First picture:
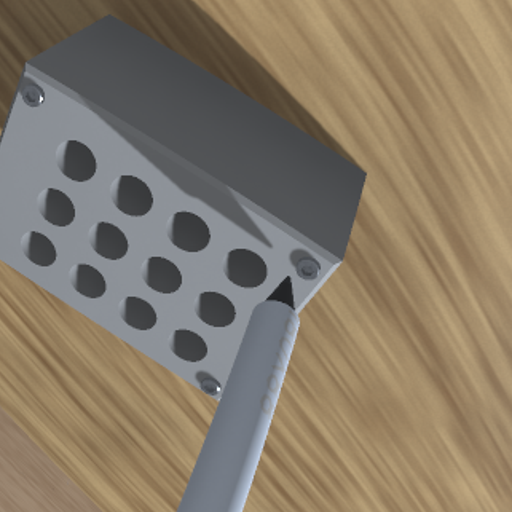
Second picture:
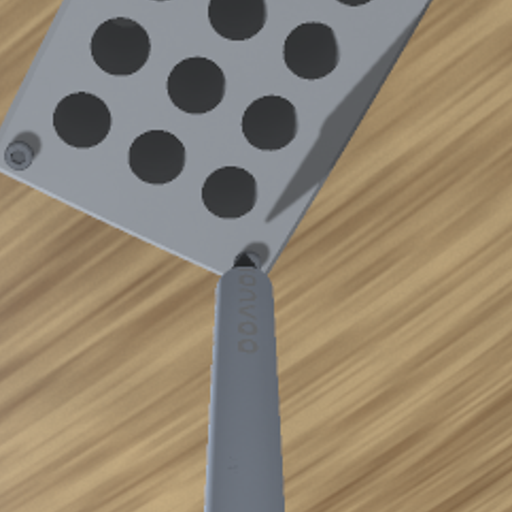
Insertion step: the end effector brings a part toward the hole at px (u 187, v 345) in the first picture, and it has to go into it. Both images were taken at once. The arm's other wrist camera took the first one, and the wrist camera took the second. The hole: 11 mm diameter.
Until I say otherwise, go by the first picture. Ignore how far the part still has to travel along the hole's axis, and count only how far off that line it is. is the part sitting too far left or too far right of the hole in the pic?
too far right
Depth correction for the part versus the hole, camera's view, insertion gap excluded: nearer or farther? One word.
farther
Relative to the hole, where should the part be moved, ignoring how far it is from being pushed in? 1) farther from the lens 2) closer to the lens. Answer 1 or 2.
1
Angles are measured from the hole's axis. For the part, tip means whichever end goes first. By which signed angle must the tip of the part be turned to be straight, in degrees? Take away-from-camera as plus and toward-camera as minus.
+4°
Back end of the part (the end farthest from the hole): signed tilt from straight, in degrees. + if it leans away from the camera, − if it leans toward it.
4°
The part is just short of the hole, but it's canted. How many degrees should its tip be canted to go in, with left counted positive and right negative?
-4°
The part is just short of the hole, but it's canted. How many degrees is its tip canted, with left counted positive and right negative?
+4°
